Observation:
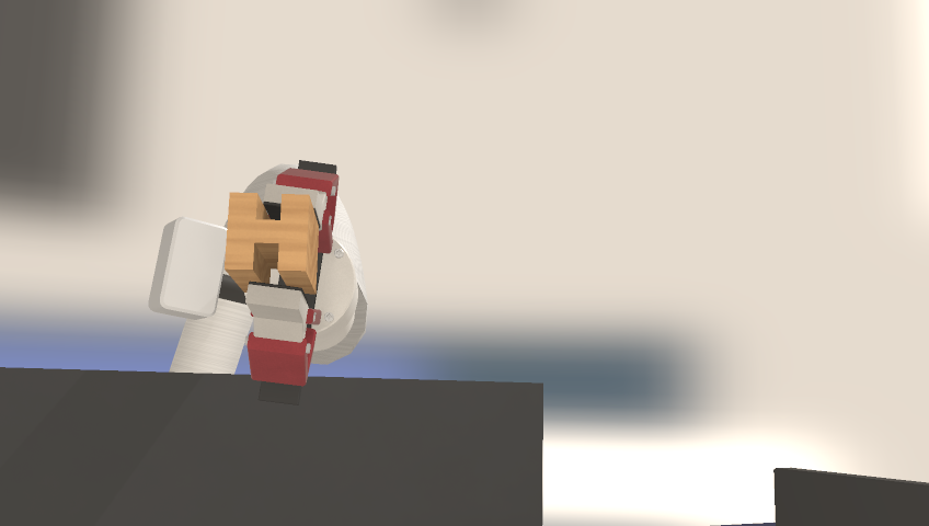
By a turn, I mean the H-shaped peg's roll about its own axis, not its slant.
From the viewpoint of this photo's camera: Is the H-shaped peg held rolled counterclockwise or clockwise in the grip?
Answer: counterclockwise
